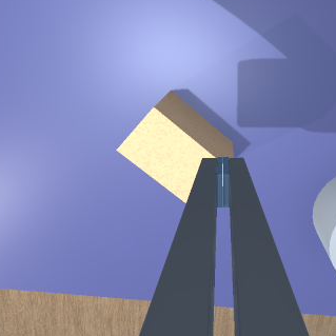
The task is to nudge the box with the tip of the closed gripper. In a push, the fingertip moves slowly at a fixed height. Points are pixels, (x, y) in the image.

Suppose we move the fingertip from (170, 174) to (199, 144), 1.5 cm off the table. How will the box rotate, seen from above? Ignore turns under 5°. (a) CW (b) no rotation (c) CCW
c
